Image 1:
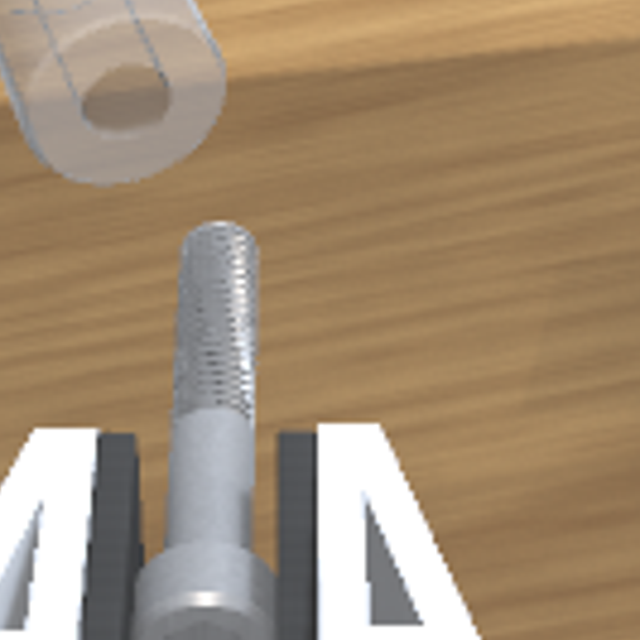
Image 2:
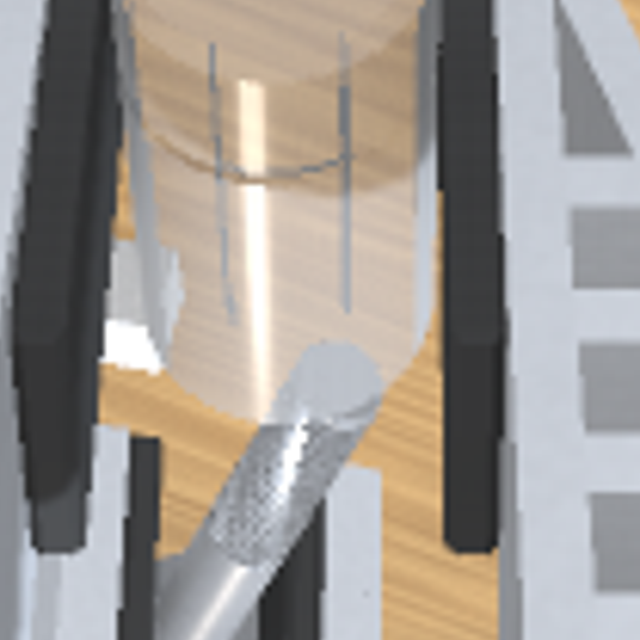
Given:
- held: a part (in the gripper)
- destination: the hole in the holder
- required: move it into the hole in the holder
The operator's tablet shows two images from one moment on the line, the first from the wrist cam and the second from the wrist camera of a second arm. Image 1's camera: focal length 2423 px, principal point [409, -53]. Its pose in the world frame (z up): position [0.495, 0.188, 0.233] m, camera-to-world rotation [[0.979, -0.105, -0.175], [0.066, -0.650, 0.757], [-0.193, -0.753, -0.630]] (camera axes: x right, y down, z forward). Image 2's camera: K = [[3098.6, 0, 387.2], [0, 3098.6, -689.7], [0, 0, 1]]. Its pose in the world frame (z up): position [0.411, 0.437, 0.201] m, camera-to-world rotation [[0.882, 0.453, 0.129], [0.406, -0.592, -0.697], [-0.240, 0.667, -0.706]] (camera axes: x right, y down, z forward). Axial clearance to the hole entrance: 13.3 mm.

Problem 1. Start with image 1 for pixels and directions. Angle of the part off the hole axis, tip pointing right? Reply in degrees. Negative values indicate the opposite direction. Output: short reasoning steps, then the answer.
Tip at [219, 249]
30 mm back along its center line: [205, 622]
If it were straight, that would be at [380, 598]
The difference has a component of 168.9 px left
At about 18.95 px/mm, that's 168.9 / 18.95 = 8.9 mm
Its back end leans asin(8.9 / 30) = 17° that way, so its tip points right
Answer: 17
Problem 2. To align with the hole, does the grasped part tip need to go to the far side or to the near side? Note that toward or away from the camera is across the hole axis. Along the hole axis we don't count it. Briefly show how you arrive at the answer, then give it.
Image 1: tip at [219, 249], hole at [126, 102]
Image 2: tip at [340, 381], hole at [288, 292]
Let g be the gap along the axis, d the offset away from image 1's camera, and s the offset to the right in image 1
s ≈ 1.5 mm
In image 1 it looks 10.9 mm out along the axis: 0.63 g + 0.77 d - 0.01 s = 10.9
In image 2 it looks 4.5 mm out along the axis: 0.51 g - 0.81 d + 0.3 s = 4.5
Solving: g = 13.2 mm, d = 3.3 mm
Answer: near side
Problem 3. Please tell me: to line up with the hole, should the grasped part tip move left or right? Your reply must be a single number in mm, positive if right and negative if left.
-1.5
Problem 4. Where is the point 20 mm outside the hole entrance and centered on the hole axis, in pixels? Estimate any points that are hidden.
[212, 294]
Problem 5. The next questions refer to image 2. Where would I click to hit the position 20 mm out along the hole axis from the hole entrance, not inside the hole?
[296, 493]
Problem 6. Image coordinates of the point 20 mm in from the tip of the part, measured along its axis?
[233, 555]
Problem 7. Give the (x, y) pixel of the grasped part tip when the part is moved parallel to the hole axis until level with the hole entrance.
[338, 243]
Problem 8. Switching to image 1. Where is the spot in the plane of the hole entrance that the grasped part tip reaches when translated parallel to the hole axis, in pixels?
[162, 127]
